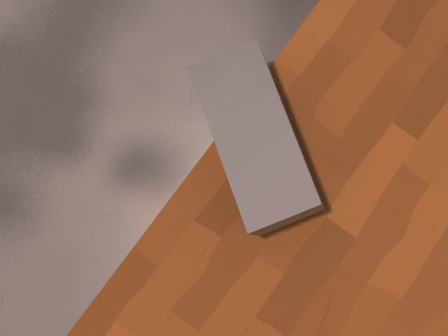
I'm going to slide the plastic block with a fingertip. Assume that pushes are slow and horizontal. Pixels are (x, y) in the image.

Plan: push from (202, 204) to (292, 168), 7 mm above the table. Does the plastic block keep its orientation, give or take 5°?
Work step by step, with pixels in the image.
In the image, it goes mostly right.
The center of mass is at (258, 140). Projected to the push's height, it's at (261, 144).
The push's line passes below the center of mass.
Pushing right, below the center of mass, turns it counterclockwise.
Answer: No
